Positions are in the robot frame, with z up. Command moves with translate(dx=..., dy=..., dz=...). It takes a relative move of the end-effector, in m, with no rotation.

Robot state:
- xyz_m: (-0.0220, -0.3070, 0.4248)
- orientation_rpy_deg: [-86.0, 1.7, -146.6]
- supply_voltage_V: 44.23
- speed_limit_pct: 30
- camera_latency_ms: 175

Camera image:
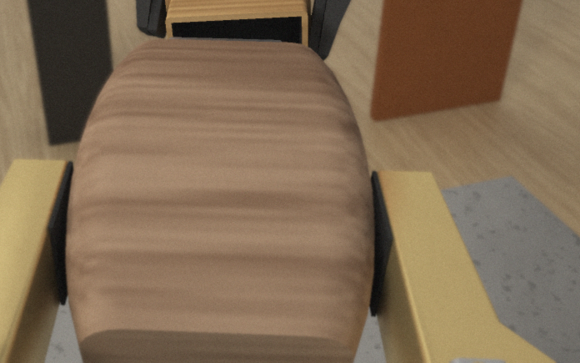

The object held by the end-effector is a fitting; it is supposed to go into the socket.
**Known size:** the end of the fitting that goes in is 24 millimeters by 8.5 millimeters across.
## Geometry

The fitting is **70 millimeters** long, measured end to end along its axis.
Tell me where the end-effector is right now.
(-0.0220, -0.3070, 0.4248)
